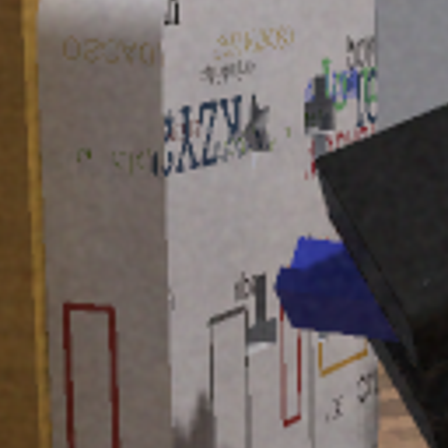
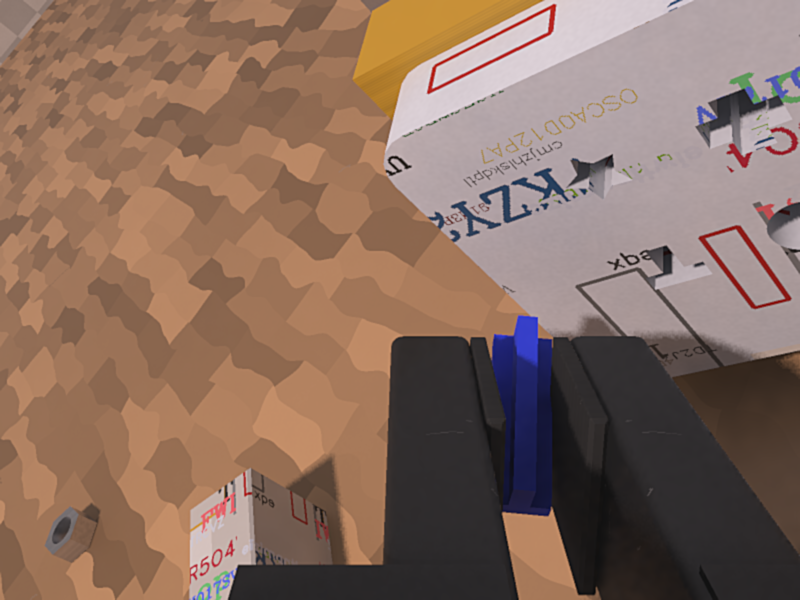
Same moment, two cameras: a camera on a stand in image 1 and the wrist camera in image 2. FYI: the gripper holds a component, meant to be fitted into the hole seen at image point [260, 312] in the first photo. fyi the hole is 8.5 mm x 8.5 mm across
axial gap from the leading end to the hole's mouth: 10.7 mm
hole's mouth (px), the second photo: (669, 265)
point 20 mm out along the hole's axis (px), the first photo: (434, 326)
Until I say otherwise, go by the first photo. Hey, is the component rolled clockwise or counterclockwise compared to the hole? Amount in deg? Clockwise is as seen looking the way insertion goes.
clockwise, 39.8°
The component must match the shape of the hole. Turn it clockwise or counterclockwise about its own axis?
counterclockwise
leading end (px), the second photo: (524, 331)
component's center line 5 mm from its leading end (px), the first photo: (339, 281)
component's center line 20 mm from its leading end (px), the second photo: (521, 466)
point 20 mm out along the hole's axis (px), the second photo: (669, 391)
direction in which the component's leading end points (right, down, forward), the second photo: [0.09, -0.83, 0.55]
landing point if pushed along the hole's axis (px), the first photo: (193, 267)
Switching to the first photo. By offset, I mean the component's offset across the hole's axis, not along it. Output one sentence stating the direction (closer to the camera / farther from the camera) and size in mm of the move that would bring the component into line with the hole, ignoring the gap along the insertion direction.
Move it 18.9 mm farther from the camera.
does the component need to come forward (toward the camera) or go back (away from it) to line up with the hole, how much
back, 18.9 mm
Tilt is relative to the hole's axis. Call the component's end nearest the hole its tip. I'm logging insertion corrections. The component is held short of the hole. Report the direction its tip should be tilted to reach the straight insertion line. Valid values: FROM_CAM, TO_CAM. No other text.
FROM_CAM
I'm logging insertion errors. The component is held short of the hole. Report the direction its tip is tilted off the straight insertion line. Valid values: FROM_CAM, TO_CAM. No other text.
TO_CAM
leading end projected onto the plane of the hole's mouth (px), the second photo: (531, 269)
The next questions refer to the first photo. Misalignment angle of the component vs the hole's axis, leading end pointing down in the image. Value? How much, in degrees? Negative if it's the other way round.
-3.1
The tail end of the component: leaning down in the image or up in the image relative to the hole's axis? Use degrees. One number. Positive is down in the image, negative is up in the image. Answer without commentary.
+3.1
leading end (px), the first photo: (292, 275)
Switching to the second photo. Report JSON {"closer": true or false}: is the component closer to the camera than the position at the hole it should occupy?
{"closer": false}
